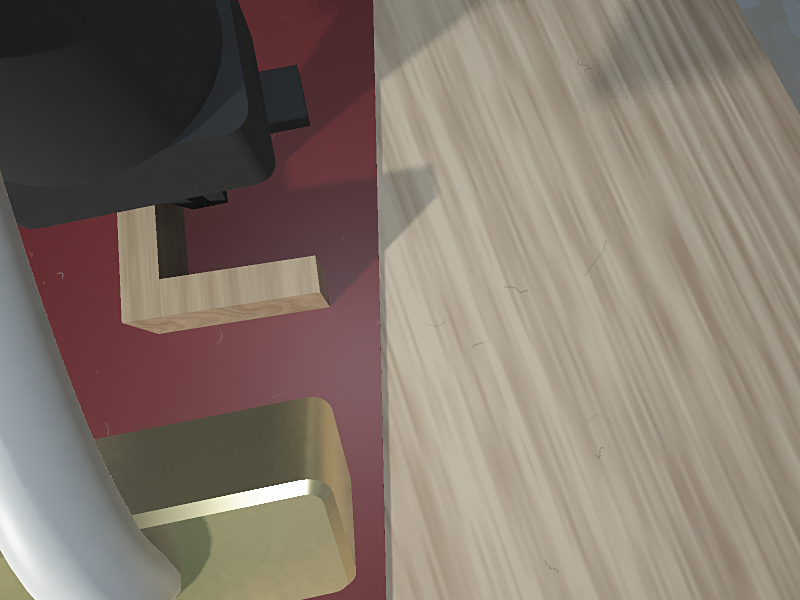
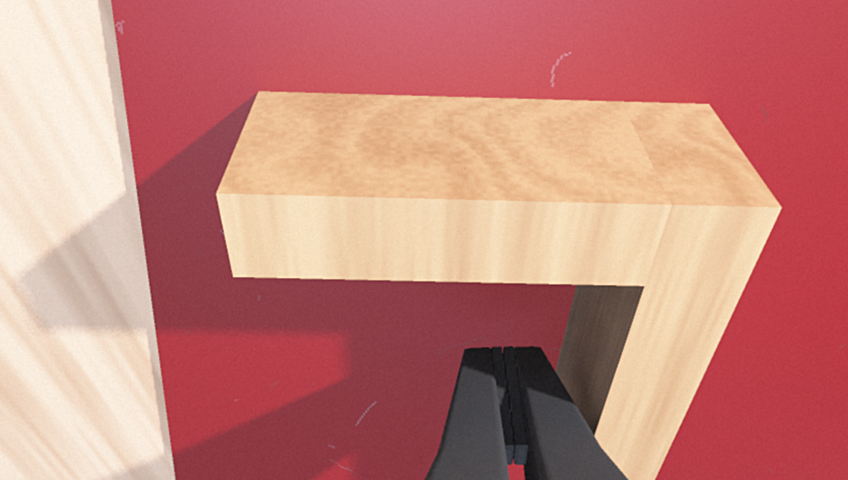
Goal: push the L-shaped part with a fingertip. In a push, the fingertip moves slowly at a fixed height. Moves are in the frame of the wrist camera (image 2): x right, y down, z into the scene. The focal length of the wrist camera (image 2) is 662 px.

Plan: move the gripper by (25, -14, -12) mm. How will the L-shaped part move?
It slides, and turns counterclockwise by about 30° (seen from above).

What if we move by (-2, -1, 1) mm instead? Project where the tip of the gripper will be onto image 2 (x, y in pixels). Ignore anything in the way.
(489, 347)
